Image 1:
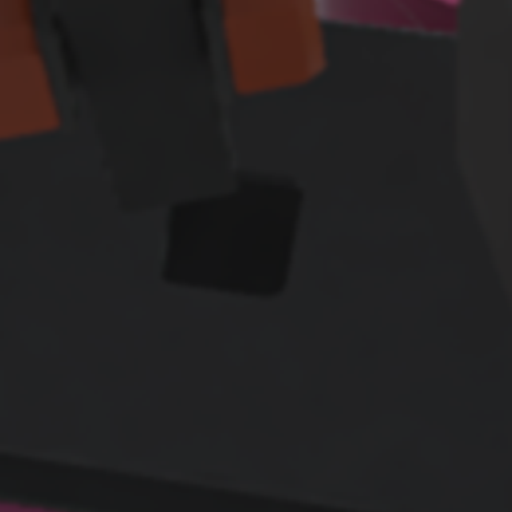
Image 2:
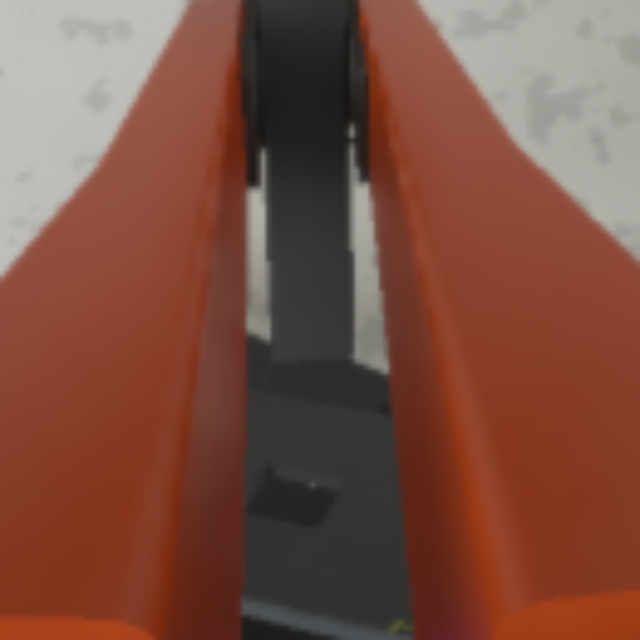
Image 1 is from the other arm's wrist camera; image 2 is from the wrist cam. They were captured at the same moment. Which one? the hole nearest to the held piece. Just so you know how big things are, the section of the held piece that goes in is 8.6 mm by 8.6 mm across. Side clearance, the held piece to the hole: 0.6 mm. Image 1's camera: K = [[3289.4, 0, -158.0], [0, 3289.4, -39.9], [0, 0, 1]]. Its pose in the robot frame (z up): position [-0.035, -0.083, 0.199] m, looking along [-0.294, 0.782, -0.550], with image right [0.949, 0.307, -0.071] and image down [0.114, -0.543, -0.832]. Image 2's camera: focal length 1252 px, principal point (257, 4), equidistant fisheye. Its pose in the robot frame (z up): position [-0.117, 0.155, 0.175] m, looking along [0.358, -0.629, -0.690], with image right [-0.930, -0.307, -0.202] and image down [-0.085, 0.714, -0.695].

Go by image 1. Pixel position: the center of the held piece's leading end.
(168, 145)
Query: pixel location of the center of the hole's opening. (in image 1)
(230, 229)
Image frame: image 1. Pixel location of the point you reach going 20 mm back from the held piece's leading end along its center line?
(140, 41)
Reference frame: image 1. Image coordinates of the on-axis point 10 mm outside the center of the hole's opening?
(214, 179)
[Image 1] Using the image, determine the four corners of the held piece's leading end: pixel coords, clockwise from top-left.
(98, 100), (218, 77), (241, 191), (118, 214)
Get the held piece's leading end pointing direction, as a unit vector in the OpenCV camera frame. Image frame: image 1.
[0.18, 0.39, 0.90]
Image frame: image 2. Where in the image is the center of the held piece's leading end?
(312, 340)
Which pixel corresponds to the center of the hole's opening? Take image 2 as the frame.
(292, 494)
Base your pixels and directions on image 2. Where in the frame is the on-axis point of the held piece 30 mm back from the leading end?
(303, 68)
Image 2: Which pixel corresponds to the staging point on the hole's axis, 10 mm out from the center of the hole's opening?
(291, 423)
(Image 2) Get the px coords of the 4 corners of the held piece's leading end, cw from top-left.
(272, 324), (351, 321), (355, 358), (271, 361)
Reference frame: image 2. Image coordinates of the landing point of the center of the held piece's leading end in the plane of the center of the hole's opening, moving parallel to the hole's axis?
(311, 488)
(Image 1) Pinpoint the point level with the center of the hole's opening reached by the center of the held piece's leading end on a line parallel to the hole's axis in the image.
(203, 249)
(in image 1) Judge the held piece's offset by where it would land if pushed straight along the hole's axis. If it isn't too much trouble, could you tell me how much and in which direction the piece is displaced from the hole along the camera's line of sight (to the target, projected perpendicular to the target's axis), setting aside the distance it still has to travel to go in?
0.8 mm toward the camera
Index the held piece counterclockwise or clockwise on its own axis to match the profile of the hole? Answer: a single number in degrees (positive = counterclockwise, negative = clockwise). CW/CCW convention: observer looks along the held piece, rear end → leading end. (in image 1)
-21
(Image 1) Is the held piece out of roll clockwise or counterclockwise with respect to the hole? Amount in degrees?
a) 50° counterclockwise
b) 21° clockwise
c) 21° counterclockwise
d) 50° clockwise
c
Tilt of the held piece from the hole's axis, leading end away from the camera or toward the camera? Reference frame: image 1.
Away
